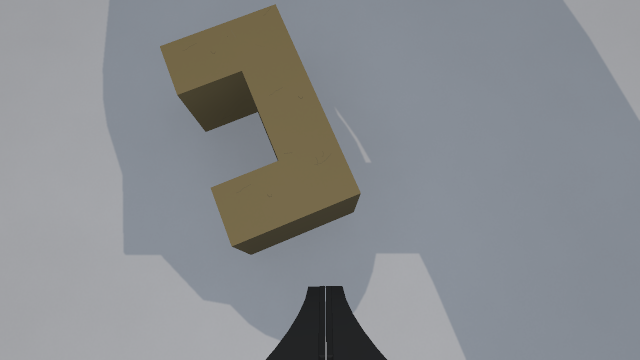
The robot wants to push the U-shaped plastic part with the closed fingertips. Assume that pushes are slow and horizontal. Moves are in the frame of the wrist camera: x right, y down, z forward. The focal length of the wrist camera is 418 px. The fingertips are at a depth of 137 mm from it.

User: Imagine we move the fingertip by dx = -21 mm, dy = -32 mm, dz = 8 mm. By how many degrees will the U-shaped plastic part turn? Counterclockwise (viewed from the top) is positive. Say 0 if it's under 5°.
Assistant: -11
